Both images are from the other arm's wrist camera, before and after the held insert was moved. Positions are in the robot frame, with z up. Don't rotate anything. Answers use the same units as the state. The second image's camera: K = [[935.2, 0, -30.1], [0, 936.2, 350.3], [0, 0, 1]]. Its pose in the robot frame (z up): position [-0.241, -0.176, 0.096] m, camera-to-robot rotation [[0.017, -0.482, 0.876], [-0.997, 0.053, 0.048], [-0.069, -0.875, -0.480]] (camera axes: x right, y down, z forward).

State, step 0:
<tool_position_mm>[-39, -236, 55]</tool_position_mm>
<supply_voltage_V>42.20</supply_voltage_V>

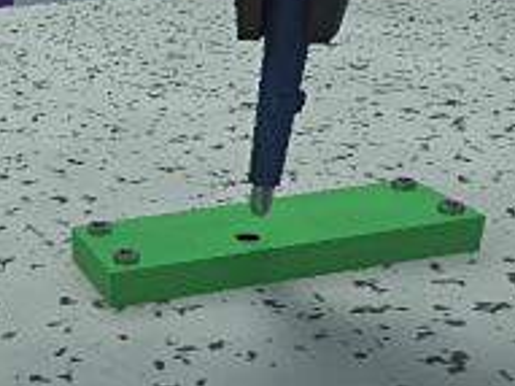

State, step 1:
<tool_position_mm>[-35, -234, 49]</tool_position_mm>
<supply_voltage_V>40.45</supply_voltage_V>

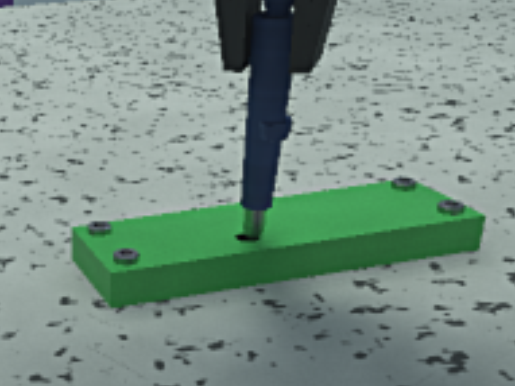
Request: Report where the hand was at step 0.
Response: [-39, -236, 55]
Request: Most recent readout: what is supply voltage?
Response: 40.45 V
